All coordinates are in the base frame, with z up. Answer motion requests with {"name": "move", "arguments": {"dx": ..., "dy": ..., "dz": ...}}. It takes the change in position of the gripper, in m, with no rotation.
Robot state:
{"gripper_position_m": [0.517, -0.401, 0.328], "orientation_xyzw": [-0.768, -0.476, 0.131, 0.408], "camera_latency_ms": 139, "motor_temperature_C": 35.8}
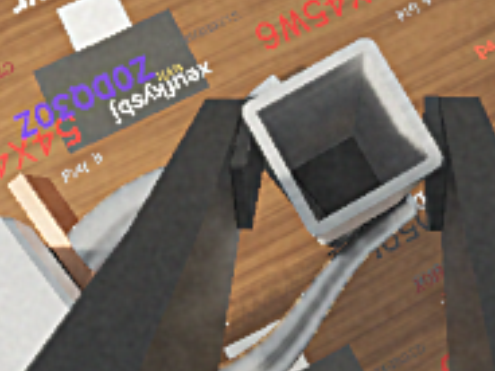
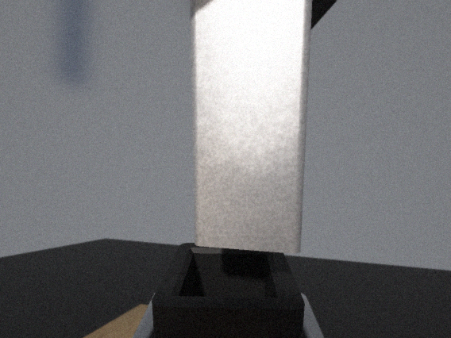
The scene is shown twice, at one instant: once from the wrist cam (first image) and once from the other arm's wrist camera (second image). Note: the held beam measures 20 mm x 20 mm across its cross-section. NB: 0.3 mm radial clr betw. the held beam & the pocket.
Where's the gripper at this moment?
[0.517, -0.401, 0.328]
